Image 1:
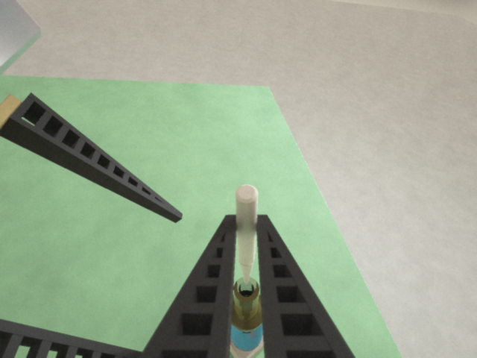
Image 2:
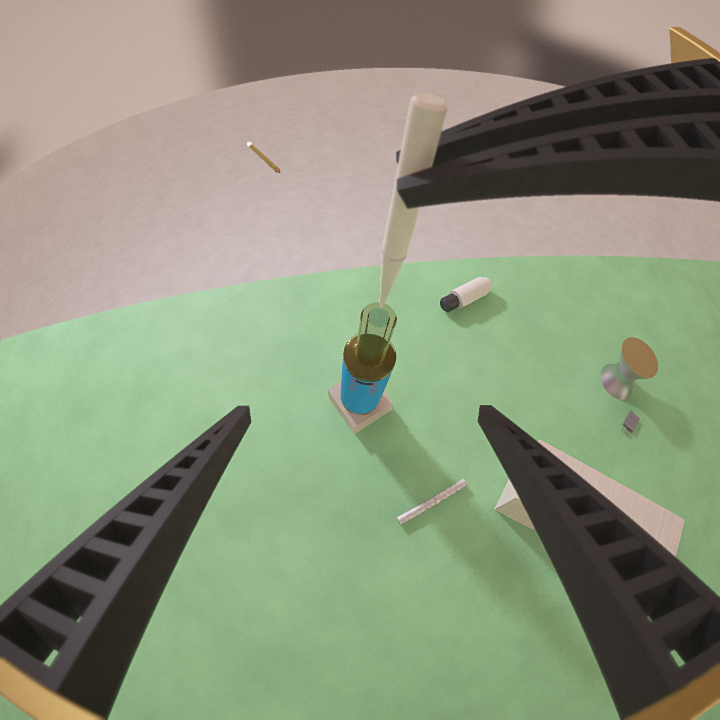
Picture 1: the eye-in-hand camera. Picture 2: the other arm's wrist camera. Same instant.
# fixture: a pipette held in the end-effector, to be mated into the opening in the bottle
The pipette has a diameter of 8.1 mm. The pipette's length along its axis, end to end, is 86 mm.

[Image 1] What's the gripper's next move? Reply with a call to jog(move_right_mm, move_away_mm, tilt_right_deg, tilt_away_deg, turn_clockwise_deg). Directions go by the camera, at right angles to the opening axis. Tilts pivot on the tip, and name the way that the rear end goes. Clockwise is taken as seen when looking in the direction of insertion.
jog(0.0, 0.0, 0, 0, 0)
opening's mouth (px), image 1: [246, 288]
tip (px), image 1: [246, 283]
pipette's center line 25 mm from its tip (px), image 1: [246, 264]
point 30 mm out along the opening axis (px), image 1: [246, 267]
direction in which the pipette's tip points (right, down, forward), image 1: [0.01, 0.64, 0.77]
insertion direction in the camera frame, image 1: [0.01, 0.64, 0.76]
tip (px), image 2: [381, 306]
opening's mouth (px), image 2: [378, 317]
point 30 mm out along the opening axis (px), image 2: [389, 273]
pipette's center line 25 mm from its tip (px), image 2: [390, 267]
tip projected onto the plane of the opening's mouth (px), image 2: [378, 317]
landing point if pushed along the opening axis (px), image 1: [246, 288]
